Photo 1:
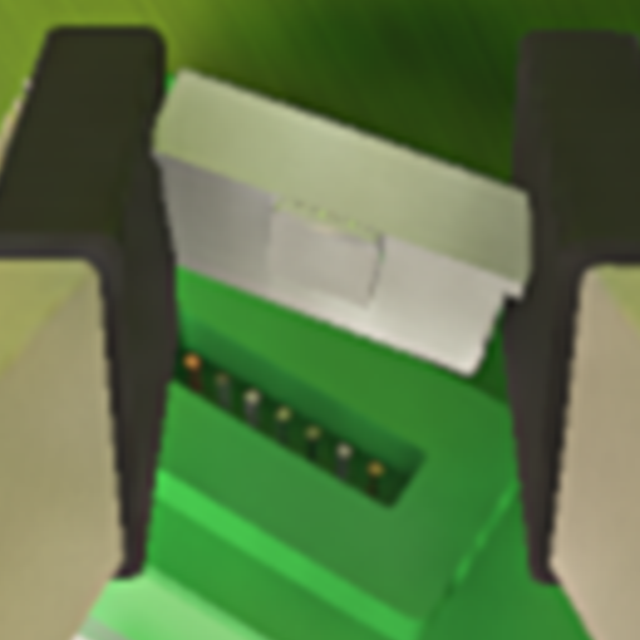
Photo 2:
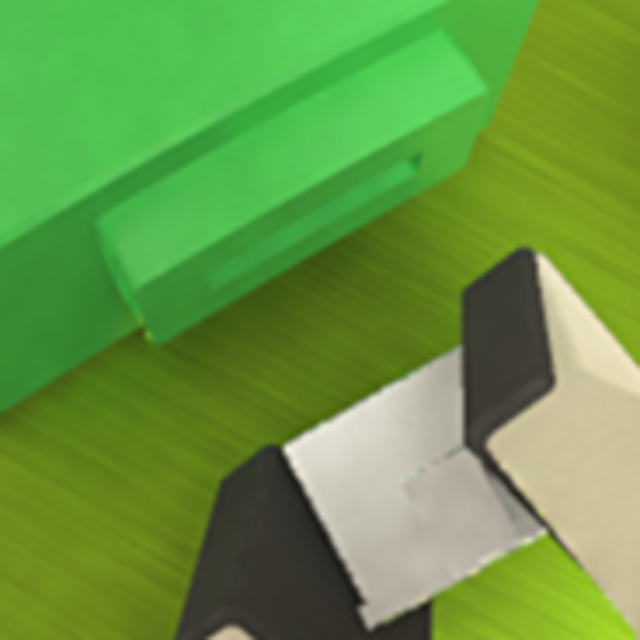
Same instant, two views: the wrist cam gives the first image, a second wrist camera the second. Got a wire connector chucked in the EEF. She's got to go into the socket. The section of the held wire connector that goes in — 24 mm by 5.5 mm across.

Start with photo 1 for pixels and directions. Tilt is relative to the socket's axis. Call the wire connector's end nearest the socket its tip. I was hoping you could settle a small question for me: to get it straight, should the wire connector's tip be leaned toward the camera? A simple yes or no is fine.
Yes
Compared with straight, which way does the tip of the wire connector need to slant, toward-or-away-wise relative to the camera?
Toward the camera
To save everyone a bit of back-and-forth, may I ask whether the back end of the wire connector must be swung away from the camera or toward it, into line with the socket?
Away
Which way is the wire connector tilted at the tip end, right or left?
Left
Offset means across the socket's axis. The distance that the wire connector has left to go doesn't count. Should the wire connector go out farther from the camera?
No
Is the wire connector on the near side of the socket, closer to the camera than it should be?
No
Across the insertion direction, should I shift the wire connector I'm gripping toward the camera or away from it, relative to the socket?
I should shift it toward the camera.
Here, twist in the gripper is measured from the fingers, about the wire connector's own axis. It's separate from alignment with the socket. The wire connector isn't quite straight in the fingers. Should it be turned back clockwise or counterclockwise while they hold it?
It should be turned back counterclockwise, 19.8 degrees.
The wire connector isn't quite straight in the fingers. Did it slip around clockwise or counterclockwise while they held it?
It slipped around clockwise, 19.8 degrees.
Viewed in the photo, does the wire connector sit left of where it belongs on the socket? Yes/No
No
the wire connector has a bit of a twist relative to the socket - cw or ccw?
ccw
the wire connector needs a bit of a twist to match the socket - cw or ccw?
cw
